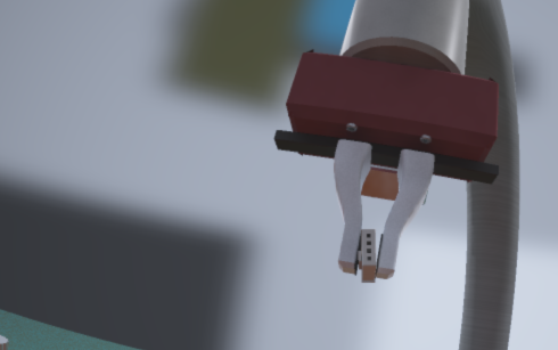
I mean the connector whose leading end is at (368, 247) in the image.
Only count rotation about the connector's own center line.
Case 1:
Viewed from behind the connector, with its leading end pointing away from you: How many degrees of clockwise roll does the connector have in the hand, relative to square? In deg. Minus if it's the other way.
11
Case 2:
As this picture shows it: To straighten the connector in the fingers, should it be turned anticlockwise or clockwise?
clockwise
